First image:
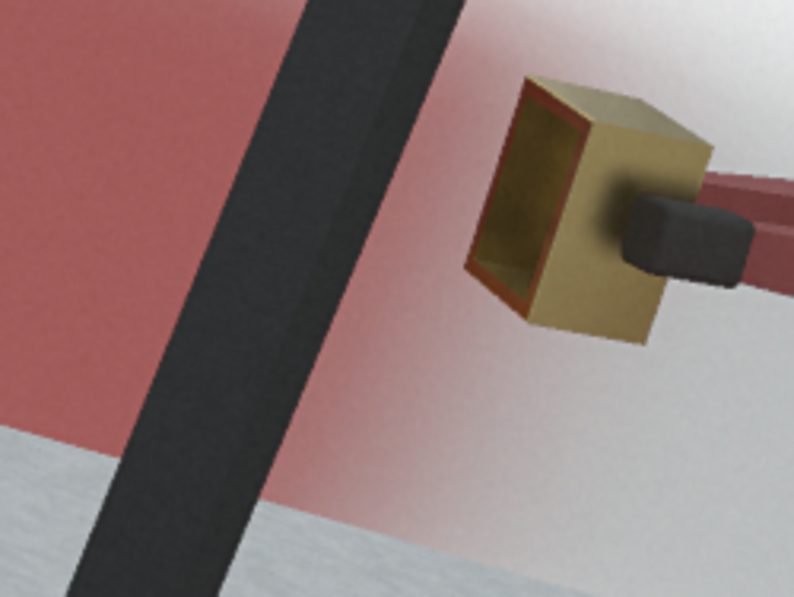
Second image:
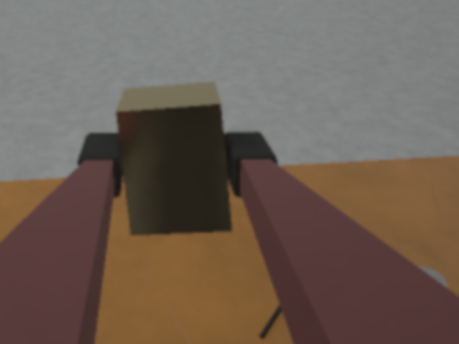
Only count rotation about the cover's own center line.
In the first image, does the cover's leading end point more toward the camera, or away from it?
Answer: Toward

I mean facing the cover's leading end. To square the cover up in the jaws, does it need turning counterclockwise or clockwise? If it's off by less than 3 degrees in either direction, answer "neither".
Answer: Counterclockwise

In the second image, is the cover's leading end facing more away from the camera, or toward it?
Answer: Away

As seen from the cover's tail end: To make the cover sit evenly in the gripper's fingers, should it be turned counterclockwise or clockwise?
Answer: Clockwise
